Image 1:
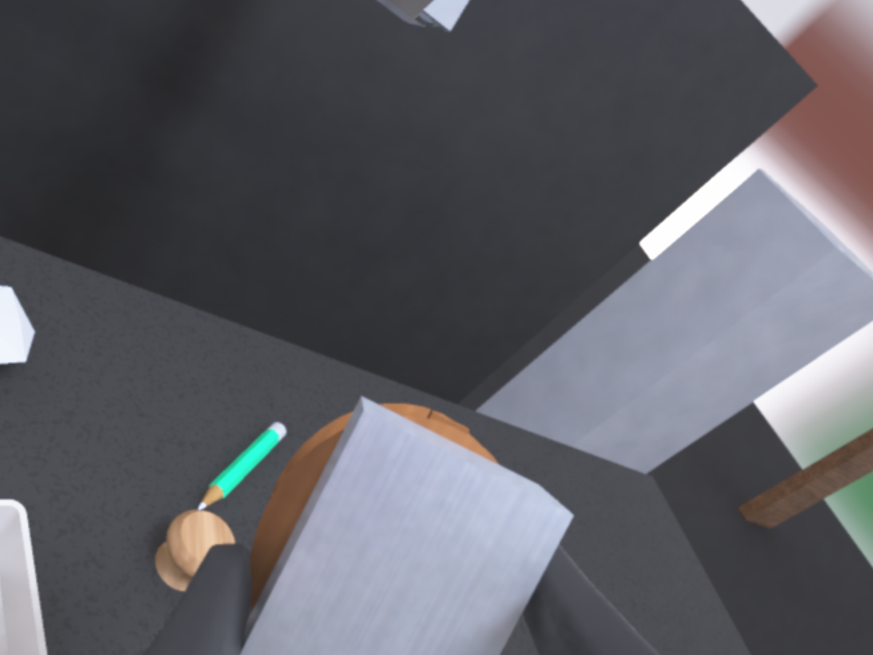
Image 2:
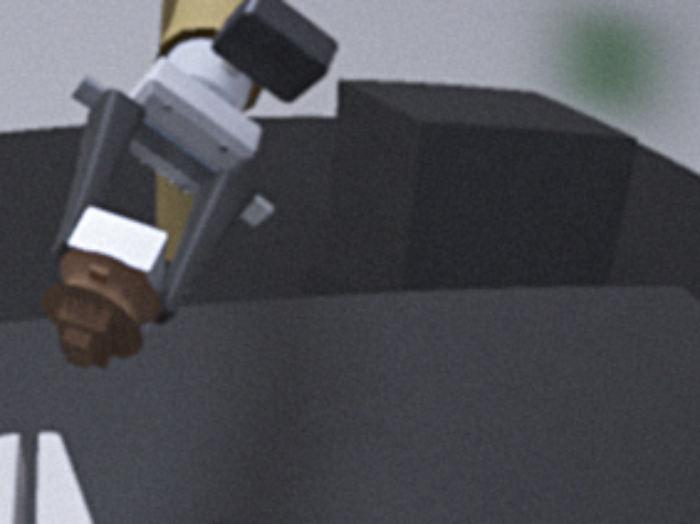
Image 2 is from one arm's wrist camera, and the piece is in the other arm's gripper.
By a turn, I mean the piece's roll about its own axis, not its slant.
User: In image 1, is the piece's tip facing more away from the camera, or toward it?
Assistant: Away
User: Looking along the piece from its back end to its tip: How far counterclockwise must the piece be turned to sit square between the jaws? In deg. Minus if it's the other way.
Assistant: 28
